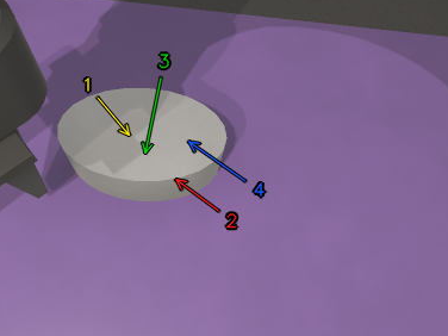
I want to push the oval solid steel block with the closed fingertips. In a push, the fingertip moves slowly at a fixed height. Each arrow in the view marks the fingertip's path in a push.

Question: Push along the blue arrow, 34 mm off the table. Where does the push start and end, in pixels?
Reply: From (245, 180) to (189, 142)

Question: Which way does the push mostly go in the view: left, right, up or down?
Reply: left

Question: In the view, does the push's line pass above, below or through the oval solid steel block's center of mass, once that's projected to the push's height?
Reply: Above it

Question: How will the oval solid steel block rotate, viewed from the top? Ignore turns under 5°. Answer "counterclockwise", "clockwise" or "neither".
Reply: counterclockwise
